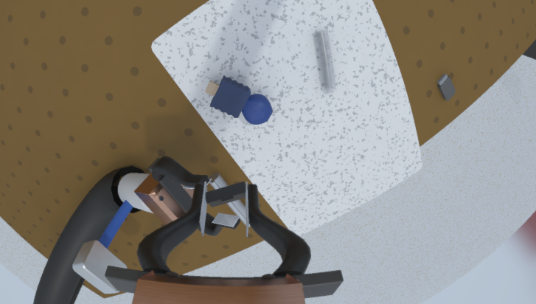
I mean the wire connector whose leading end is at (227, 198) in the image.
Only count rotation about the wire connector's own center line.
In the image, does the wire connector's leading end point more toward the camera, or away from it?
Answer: away
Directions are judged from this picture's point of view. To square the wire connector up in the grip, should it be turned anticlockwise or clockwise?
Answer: clockwise
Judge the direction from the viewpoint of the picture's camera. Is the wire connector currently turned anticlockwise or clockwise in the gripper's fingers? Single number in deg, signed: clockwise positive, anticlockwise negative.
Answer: -17
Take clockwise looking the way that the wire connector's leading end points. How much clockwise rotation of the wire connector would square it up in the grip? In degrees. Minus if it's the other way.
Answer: +17
